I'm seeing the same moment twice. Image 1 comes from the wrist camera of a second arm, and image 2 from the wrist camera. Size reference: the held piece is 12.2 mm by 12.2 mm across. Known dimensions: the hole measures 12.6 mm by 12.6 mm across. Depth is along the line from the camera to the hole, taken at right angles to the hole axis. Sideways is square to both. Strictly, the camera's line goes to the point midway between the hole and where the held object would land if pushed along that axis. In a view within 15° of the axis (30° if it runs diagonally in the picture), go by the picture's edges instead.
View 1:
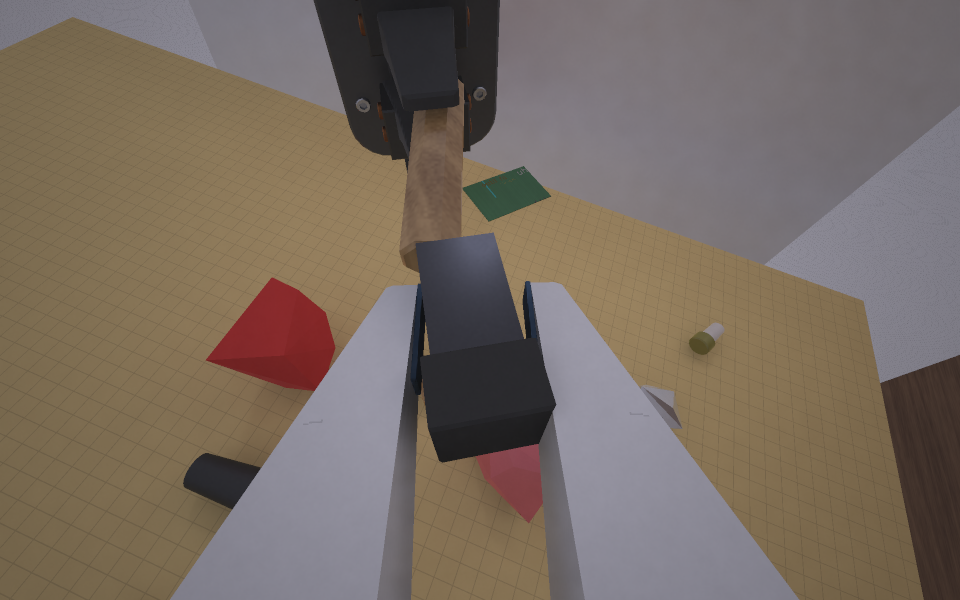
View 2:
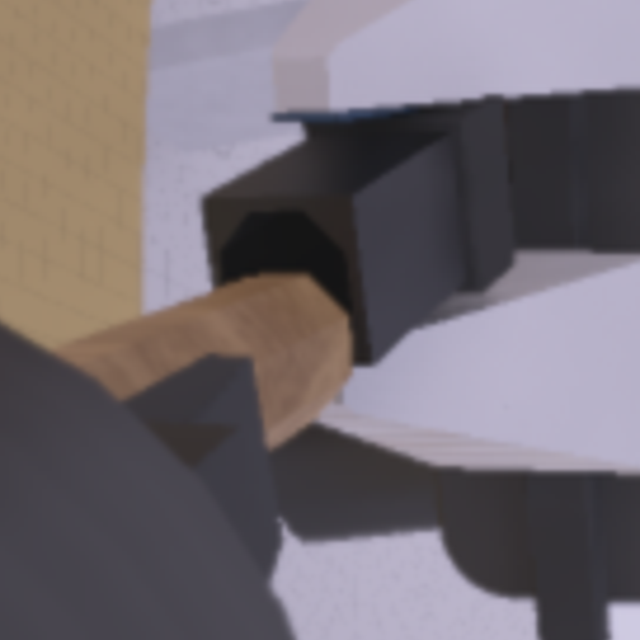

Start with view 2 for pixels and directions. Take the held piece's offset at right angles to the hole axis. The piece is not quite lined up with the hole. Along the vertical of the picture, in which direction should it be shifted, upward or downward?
Upward

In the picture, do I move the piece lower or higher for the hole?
Move it higher in the picture.

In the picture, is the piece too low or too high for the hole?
It's too low in the picture.

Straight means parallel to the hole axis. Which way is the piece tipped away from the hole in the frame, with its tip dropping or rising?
dropping

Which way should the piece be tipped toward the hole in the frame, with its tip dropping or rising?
rising

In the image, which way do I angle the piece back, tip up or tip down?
Tip up

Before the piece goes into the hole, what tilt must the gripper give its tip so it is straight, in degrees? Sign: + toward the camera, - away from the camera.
+12°

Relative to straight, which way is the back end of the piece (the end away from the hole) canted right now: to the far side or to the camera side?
Camera side

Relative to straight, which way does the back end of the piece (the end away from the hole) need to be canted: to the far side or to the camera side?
Far side
